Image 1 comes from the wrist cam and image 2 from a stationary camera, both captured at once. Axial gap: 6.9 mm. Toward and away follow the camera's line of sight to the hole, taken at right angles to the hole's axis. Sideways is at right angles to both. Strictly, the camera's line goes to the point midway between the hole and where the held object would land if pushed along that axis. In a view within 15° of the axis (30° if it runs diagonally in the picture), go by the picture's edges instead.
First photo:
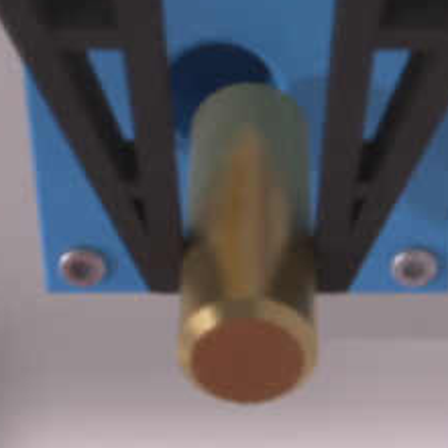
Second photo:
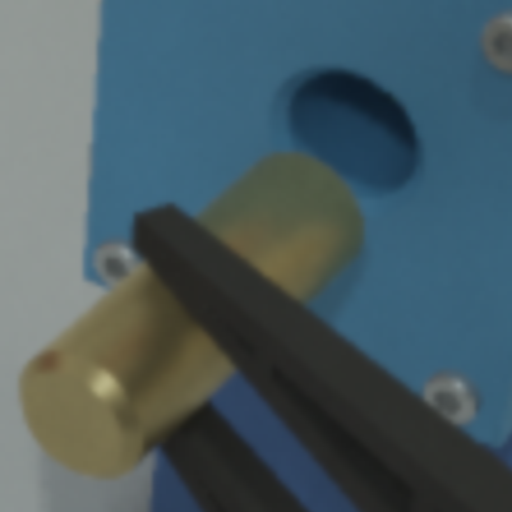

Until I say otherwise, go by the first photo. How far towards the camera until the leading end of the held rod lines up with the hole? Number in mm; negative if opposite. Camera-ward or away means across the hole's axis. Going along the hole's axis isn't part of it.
-0.2
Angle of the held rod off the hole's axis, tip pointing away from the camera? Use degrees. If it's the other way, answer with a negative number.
-3
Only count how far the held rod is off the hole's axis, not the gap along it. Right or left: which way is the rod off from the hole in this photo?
It's off to the right.
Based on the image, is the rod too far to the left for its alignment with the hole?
No
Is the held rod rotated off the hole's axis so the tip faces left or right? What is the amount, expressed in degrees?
0°
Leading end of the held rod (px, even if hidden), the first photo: (249, 128)
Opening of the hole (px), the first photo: (219, 102)
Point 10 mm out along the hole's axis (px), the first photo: (217, 142)
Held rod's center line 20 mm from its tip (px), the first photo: (248, 225)
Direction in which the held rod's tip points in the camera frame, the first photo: [0.01, -0.65, 0.76]
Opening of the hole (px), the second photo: (345, 142)
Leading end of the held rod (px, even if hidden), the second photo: (310, 206)
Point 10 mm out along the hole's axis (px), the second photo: (298, 191)
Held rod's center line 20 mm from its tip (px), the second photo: (203, 303)
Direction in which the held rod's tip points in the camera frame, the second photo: [0.64, -0.52, 0.57]
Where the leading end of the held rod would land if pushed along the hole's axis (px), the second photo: (342, 173)
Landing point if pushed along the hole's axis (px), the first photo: (249, 101)
